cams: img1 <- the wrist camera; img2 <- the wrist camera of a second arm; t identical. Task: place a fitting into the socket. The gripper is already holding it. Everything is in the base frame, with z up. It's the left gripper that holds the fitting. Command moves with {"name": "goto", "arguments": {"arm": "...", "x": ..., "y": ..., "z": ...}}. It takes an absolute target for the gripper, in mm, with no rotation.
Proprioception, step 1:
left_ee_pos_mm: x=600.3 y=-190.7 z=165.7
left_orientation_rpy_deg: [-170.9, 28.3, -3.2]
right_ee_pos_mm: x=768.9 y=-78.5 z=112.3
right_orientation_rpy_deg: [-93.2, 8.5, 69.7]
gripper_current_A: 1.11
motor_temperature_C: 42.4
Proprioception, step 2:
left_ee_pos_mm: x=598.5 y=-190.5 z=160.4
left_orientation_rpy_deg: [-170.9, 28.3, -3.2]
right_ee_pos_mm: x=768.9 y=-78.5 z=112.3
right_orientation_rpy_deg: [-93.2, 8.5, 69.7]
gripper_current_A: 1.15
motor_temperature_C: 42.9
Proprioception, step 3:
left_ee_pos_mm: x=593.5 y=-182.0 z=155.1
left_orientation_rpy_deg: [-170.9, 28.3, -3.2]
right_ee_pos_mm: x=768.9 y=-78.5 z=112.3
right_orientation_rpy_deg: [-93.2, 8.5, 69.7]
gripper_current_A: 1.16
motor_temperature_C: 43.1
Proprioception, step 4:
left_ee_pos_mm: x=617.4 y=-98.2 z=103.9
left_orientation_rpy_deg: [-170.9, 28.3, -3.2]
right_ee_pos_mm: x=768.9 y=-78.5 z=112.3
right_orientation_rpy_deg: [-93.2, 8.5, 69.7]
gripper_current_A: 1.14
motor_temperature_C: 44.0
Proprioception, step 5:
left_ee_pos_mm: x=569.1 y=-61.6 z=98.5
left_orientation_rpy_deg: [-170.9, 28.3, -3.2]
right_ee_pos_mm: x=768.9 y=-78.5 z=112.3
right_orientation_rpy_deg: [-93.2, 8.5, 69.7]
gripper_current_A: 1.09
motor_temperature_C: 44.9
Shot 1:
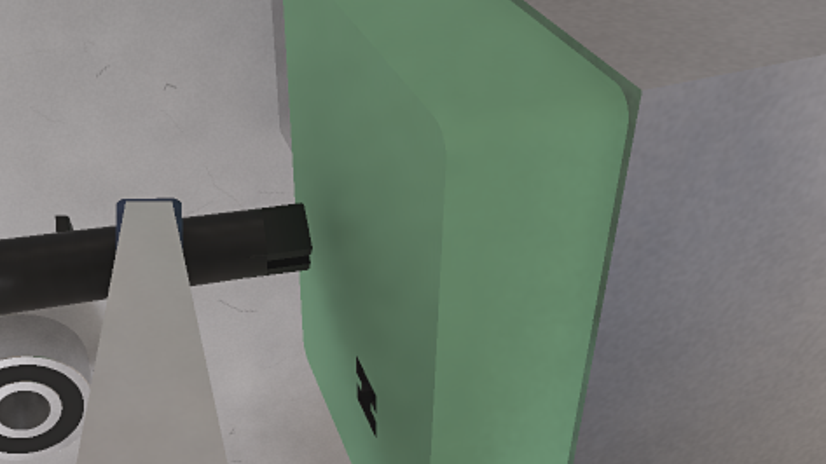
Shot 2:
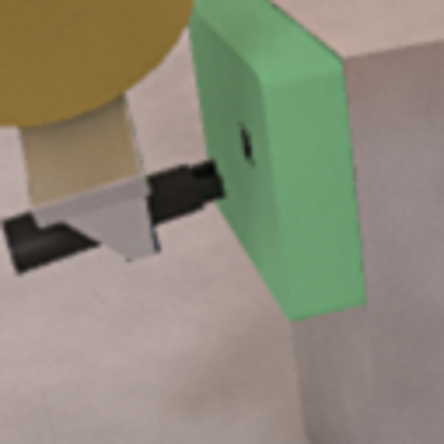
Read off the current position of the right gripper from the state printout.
x=768.9 y=-78.5 z=112.3
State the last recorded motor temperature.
44.9 C
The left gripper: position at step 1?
x=600.3 y=-190.7 z=165.7
